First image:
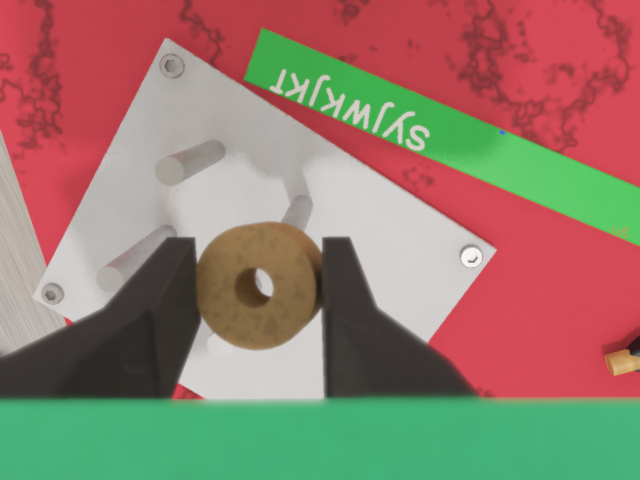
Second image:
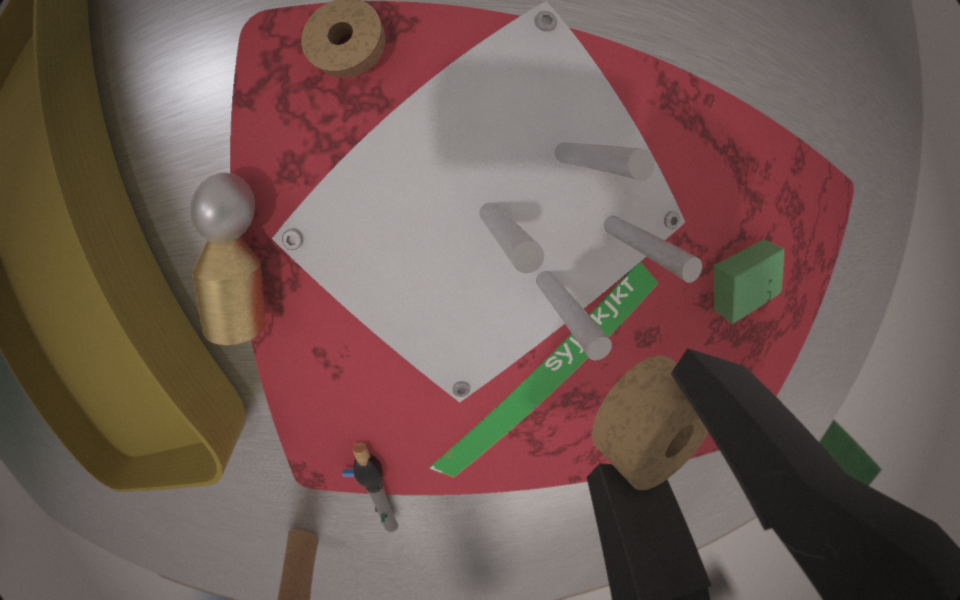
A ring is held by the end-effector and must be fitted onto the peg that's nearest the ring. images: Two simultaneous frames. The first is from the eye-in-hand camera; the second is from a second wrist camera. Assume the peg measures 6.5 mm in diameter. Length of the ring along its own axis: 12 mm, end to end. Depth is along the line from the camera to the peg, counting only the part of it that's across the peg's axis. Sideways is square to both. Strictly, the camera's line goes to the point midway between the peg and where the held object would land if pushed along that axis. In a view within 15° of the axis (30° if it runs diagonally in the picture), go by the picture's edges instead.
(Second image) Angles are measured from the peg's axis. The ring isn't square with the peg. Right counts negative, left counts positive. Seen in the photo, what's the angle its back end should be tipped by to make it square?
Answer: 12.5°
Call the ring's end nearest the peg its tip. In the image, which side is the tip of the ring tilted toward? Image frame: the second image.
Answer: Left
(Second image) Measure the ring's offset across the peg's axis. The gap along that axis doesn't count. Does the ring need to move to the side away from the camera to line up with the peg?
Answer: Yes
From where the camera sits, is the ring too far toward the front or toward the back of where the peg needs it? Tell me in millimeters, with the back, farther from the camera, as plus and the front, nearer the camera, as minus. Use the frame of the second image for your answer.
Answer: -1 mm
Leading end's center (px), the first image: (272, 278)
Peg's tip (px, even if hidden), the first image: (285, 243)
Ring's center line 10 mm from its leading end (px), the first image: (256, 286)
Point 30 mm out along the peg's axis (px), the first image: (264, 287)
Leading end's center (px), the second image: (636, 406)
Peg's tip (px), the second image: (599, 348)
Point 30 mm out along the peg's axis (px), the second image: (666, 440)
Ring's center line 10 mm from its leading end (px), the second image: (672, 436)
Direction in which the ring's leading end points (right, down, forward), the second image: [-0.35, -0.33, 0.87]
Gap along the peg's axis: 21 mm
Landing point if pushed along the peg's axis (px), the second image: (594, 348)
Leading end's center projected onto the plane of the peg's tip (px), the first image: (285, 249)
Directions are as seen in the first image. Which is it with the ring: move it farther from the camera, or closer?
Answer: Move it closer to the camera, 1 mm.
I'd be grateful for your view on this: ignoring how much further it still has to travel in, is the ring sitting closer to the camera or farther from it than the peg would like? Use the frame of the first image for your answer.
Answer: farther
